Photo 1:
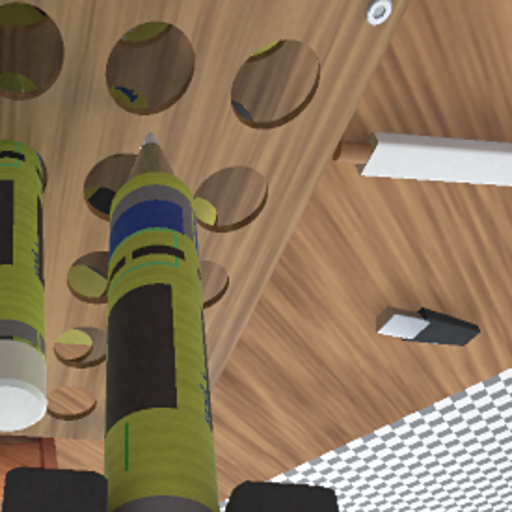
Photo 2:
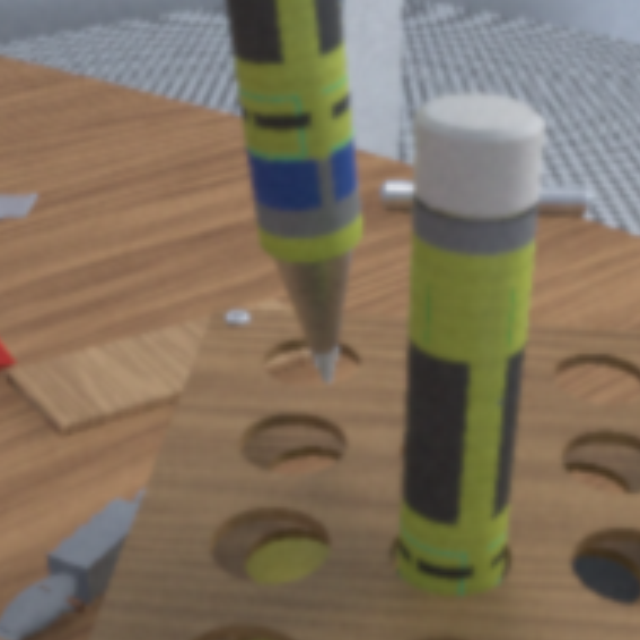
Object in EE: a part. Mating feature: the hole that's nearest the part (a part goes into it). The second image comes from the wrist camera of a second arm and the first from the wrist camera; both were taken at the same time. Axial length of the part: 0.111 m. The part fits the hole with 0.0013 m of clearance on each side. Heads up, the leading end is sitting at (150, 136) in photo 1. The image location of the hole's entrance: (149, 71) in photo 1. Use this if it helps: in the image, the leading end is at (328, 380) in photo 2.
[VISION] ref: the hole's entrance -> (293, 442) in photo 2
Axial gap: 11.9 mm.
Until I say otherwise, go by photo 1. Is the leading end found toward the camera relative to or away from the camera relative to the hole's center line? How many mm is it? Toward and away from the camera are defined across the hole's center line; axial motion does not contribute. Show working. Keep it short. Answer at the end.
Photo 1: leading end at (150, 136), hole at (149, 71)
Photo 2: leading end at (328, 380), hole at (293, 442)
Let g be the gap along the axis, d the offset away from photo 1's camera, and s the offset to the right in photo 1
s ≈ -1.7 mm
In photo 1 it looks 10.7 mm out along the axis: 0.5 g + 0.86 d + 0.01 s = 10.7
In photo 2 it looks 9.7 mm out along the axis: 0.83 g + 0.14 d + 0.54 s = 9.7
Solving: g = 11.9 mm, d = 5.6 mm
Answer: away, 5.6 mm
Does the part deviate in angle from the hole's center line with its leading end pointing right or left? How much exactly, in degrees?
right, 3 degrees
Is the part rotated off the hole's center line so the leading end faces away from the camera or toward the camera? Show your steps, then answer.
If it were straight, the part would be seen about 34° from end-on
It's seen about 28° from end-on
Its back end leans 34 - 28 = 6° toward the camera, so its leading end points away from the camera
Answer: away
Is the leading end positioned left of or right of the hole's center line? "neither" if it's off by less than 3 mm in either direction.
neither
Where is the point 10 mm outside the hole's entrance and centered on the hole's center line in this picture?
(154, 101)
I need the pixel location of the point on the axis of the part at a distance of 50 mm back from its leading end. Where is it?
(154, 298)
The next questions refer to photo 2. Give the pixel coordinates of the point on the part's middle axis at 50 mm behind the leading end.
(293, 85)
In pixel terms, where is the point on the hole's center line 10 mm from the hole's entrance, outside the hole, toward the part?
(292, 390)
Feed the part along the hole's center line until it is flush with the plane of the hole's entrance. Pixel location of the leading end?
(327, 442)
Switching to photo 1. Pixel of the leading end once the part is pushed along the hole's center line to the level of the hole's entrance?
(145, 100)
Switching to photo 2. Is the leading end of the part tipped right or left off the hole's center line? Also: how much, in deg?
right, 6 degrees
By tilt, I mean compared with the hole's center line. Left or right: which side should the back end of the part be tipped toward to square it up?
Right
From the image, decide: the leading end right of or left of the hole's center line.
right
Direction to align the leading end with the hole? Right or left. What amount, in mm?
left, 5.7 mm
